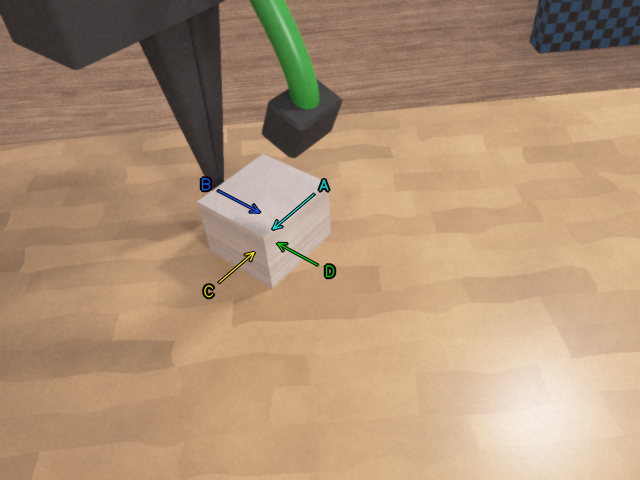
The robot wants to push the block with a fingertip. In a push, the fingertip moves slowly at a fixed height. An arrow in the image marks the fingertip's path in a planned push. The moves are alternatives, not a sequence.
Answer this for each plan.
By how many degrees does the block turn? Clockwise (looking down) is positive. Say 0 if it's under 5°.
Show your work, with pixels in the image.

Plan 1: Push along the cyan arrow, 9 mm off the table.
Center of mass: (267, 218)
Path: (313, 194) to (273, 228)
Looking along the push, its line passes 1 mm right of the center of mass.
That leaves almost no lever to turn it.
Answer: 0

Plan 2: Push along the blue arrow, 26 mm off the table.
Center of mass: (267, 218)
Path: (218, 190) to (258, 212)
Looking along the push, its line passes 1 mm right of the center of mass.
That leaves almost no lever to turn it.
Answer: 0
